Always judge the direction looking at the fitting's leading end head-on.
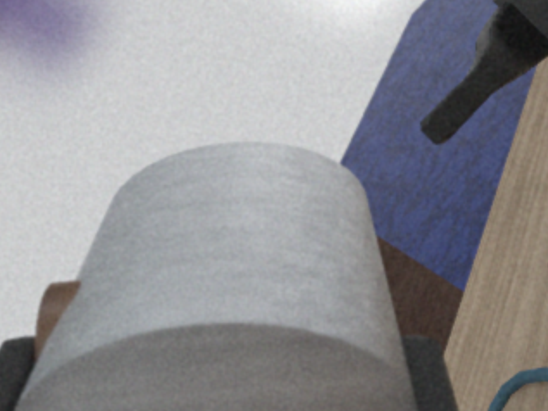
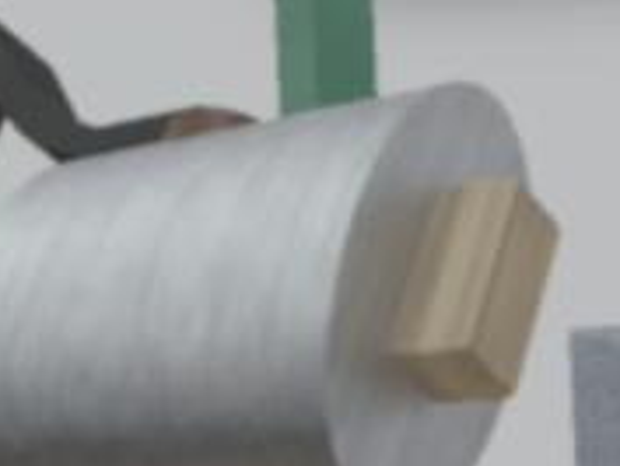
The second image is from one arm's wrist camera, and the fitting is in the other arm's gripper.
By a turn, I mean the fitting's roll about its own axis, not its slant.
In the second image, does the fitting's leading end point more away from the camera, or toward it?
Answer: toward

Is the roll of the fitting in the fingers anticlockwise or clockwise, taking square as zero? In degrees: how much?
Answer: clockwise, 4°
